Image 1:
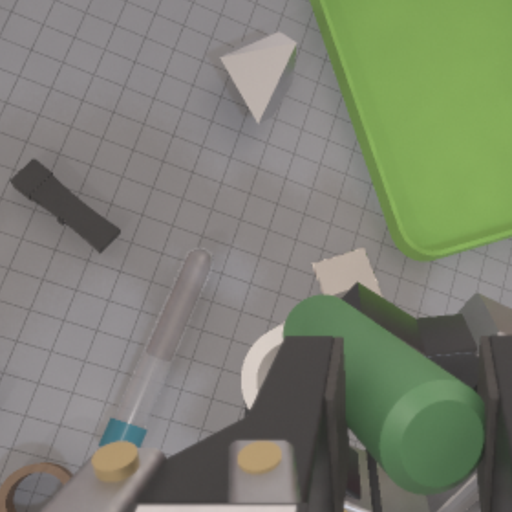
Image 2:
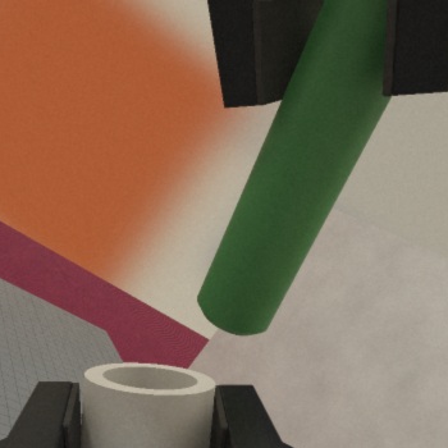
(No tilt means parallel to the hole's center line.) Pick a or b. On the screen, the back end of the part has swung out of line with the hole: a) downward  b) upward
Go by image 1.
a

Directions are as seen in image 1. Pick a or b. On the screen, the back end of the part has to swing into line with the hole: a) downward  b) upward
b

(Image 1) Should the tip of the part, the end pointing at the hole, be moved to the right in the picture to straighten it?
Yes

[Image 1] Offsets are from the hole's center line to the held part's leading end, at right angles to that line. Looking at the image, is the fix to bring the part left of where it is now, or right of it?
The fix is to bring it left.

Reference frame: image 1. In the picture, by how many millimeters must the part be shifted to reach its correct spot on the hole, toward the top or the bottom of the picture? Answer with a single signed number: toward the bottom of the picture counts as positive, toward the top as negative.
+13.8 mm
